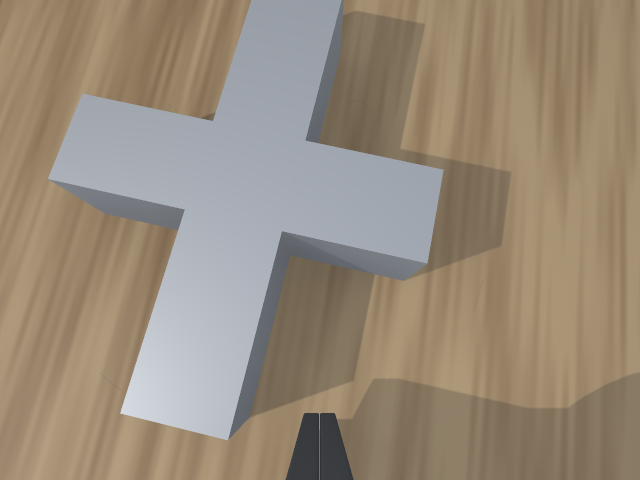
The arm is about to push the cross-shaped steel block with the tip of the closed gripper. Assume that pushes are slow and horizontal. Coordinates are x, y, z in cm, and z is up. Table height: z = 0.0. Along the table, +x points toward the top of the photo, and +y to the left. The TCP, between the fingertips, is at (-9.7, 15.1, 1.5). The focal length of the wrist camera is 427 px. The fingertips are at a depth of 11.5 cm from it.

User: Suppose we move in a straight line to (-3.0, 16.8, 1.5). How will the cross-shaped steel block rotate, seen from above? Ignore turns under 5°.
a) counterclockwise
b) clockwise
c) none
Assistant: c

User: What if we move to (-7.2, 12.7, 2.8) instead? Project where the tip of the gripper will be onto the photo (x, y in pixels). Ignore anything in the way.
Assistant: (413, 342)
